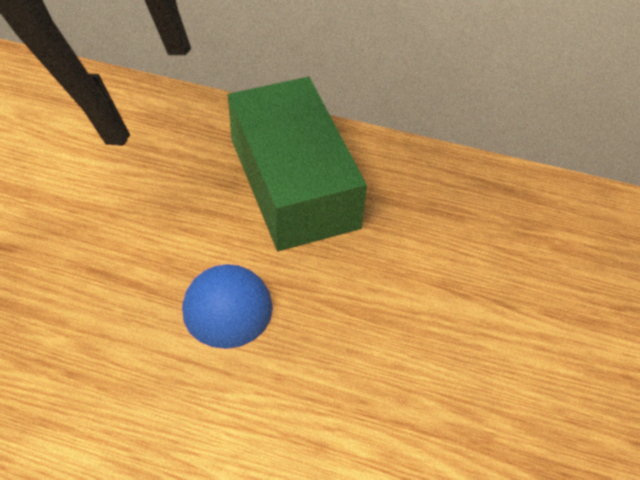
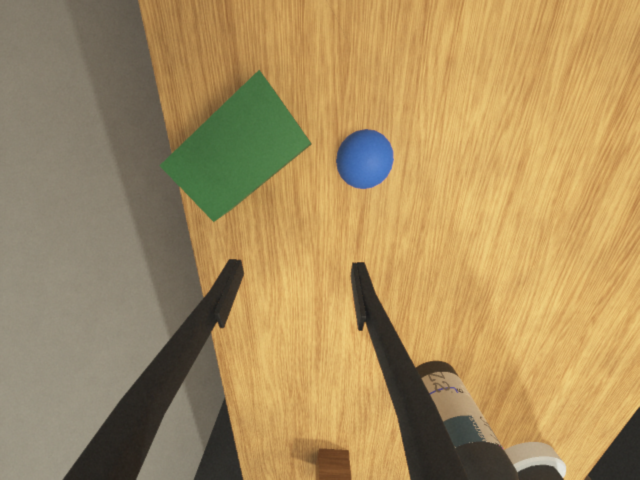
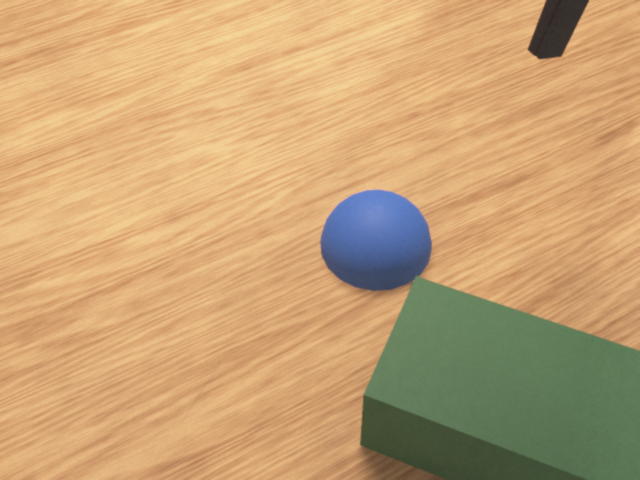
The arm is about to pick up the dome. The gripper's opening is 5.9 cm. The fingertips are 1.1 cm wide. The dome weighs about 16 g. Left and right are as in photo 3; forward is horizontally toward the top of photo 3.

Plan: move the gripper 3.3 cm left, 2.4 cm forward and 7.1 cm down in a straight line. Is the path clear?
Yes.
